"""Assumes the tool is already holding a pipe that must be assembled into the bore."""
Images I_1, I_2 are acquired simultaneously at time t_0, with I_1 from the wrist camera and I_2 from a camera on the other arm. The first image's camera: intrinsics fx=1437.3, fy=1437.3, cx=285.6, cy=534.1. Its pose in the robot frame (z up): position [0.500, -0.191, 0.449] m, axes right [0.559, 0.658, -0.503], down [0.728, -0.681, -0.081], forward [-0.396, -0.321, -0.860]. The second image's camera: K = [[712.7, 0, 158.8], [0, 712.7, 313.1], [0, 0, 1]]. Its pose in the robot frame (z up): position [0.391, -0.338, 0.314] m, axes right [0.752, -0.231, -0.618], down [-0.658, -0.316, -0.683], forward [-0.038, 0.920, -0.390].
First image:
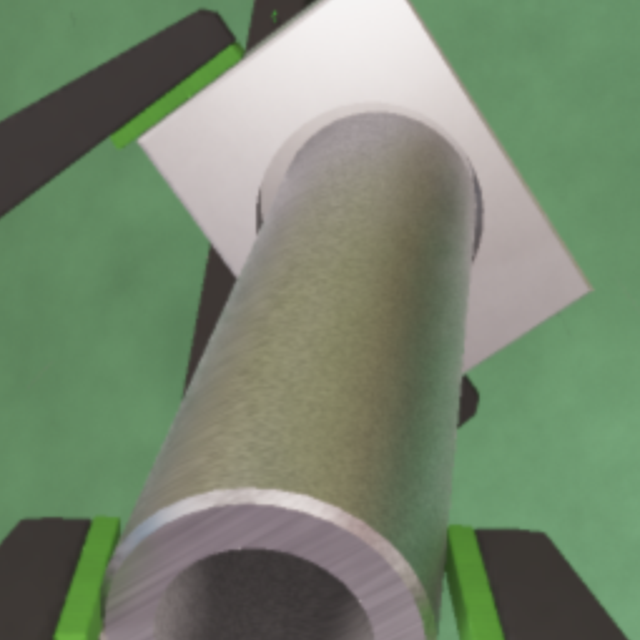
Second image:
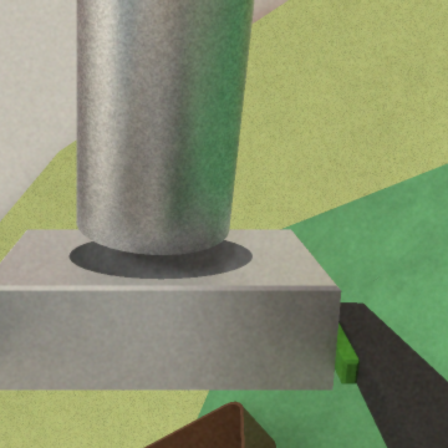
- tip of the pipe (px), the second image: (153, 223)
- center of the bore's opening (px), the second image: (160, 253)
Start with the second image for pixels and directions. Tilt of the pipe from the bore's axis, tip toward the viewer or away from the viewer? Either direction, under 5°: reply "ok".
away
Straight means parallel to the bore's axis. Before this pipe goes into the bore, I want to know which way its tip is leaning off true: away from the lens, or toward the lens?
Away from the lens
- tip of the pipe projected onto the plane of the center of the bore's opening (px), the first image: (376, 203)
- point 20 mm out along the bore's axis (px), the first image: (372, 250)
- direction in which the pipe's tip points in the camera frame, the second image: [-0.05, 0.87, 0.48]
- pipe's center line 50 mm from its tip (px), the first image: (336, 363)
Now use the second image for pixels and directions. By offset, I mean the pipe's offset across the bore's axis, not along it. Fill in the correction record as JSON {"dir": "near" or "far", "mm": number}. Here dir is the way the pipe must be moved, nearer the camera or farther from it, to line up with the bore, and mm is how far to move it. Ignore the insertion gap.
{"dir": "near", "mm": 2.2}
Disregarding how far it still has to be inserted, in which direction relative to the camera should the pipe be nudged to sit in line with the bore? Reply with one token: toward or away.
toward
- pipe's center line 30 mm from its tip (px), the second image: (162, 45)
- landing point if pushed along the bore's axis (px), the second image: (153, 250)
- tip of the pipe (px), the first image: (377, 210)
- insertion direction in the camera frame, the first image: [0.03, -0.40, 0.92]
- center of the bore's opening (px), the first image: (369, 220)
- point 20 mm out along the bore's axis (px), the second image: (160, 137)
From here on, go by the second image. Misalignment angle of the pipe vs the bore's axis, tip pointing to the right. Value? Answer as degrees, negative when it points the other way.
-3
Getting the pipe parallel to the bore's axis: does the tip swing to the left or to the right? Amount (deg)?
right, 3°
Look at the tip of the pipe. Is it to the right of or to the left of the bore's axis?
left
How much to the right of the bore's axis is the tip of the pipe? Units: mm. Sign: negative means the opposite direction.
-1.3
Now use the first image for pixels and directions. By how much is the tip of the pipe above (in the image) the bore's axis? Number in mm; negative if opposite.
2.4
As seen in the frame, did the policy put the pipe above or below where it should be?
Above
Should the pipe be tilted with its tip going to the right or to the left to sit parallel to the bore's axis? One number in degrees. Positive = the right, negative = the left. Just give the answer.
-6
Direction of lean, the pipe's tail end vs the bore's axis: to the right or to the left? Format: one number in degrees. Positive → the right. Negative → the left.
-6
